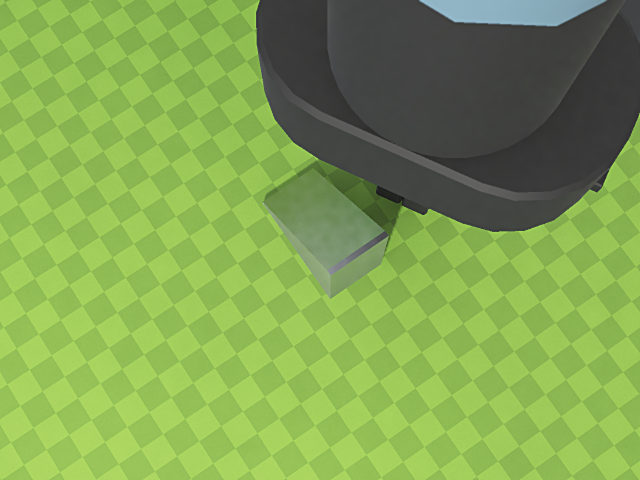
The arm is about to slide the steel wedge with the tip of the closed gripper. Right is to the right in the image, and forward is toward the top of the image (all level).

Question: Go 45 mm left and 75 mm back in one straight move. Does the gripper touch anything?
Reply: Yes
